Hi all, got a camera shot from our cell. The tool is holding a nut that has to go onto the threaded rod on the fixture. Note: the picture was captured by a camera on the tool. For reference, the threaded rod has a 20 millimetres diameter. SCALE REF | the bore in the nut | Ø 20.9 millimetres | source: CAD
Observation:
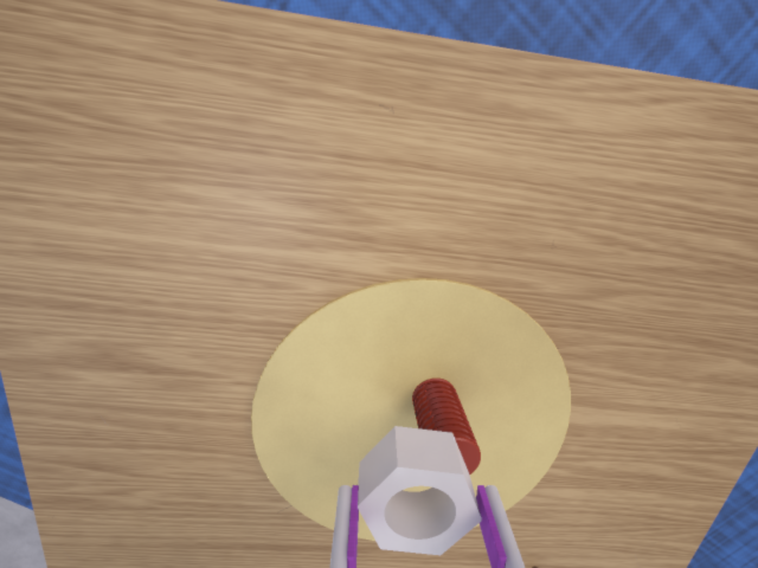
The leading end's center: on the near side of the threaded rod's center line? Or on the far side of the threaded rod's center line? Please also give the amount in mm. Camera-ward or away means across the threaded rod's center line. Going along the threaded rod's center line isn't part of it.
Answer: 5.4 mm to the near side
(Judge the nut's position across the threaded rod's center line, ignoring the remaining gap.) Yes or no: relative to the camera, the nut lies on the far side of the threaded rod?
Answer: No
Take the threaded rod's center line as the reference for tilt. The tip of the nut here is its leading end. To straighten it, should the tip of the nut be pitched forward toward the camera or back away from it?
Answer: The tip should be pitched forward toward the camera.
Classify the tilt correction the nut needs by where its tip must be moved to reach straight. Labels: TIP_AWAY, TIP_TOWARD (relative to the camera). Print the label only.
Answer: TIP_TOWARD
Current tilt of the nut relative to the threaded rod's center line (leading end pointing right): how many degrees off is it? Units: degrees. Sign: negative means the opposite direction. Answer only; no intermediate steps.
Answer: +3
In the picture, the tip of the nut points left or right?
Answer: right
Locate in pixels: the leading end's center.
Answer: [414, 467]
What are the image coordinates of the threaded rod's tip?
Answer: [454, 461]
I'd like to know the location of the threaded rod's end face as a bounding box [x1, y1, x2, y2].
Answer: [428, 440, 479, 481]
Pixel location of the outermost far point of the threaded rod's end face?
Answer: [458, 480]
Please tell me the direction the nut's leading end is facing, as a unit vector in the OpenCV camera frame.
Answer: [0.00, -0.33, 0.94]
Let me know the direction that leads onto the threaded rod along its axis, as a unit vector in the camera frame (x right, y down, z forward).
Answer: [-0.05, -0.35, 0.94]
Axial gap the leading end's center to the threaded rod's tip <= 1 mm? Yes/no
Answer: No
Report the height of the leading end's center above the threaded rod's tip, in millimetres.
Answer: 4.2
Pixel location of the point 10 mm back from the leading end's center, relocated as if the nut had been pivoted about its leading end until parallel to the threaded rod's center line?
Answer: [419, 493]
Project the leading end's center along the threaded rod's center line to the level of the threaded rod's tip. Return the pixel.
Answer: [413, 458]
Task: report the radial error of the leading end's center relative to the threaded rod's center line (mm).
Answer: 14.5
